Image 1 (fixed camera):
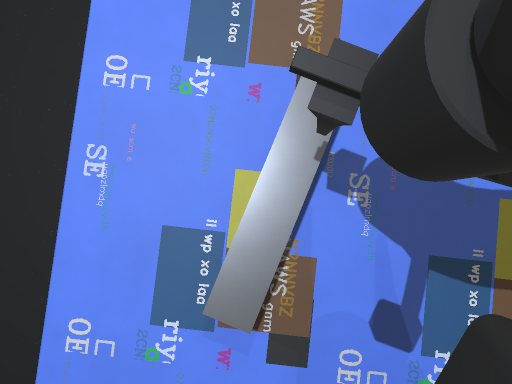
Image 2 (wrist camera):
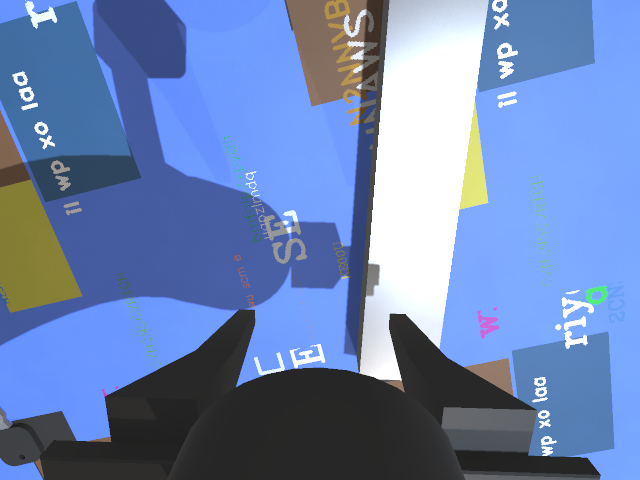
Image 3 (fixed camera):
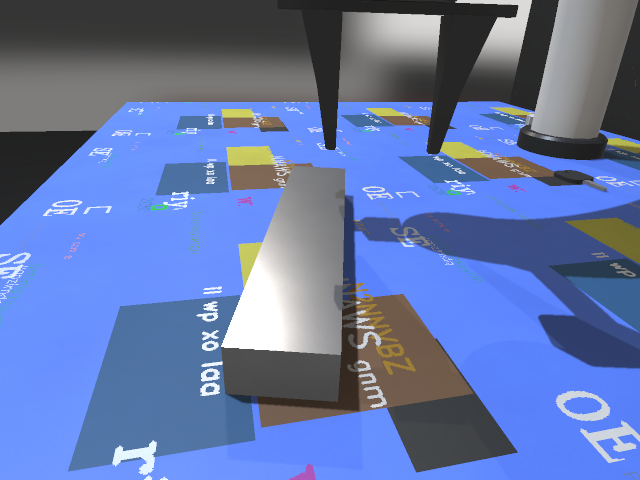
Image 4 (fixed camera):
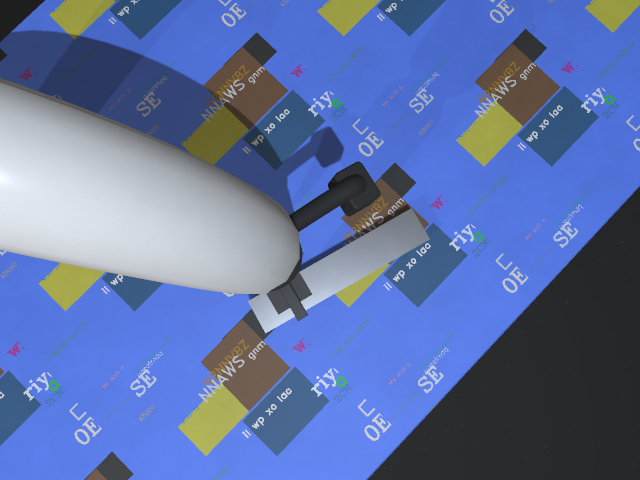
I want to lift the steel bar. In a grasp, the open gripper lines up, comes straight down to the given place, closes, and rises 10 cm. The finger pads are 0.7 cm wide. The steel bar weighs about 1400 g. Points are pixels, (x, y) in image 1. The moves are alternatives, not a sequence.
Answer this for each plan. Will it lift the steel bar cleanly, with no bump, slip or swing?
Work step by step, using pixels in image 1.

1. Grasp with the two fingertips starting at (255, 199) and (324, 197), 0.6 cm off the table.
Way in: a finger hits the steel bar at (248, 201).
Answer: No

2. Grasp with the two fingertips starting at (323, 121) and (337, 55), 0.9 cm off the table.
Way in: a finger hits the steel bar at (329, 124).
Answer: No

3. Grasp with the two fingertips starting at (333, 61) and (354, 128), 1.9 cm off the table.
Way in: clear.
The fingers overlap it by 0.2 cm from their tips.
They meet a corner or a slope.
That's too steep for friction to hold.
Answer: No

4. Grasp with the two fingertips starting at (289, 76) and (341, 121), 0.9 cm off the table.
Way in: clear.
The fingers overlap it by 1.2 cm from their tips.
Width at the pads: 4.5 cm
Once gripped, the pads press on it about 20° from head-on.
Weight: about 1400 g
Center of mass: (276, 198), 9.0 cm horizontally from the middle of where it's gripped
That's more twist than the pads can resist.
Answer: No

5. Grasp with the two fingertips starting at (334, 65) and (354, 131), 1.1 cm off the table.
Way in: clear.
The fingers overlap it by 1.0 cm from their tips.
They meet a corner or a slope.
That's too steep for friction to hold.
Answer: No

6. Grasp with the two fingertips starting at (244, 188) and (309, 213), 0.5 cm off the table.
Way in: clear.
The fingers overlap it by 1.6 cm from their tips.
Width at the pads: 3.9 cm
Once gripped, the pads press on it head-on.
Weight: about 1400 g
Center of mass: (276, 198), 0.1 cm horizontally from the middle of where it's gripped
The pads can hold that.
Answer: Yes

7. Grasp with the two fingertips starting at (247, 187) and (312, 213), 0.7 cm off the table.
Way in: clear.
The fingers overlap it by 1.5 cm from their tips.
Width at the pads: 3.9 cm
Once gripped, the pads press on it head-on.
Weight: about 1400 g
Center of mass: (276, 198), 0.1 cm horizontally from the middle of where it's gripped
The pads can hold that.
Answer: Yes

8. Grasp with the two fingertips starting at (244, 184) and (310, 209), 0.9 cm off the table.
Way in: clear.
The fingers overlap it by 1.2 cm from their tips.
Width at the pads: 3.9 cm
Once gripped, the pads press on it head-on.
Weight: about 1400 g
Center of mass: (276, 198), 0.2 cm horizontally from the middle of where it's gripped
The pads can hold that.
Answer: Yes
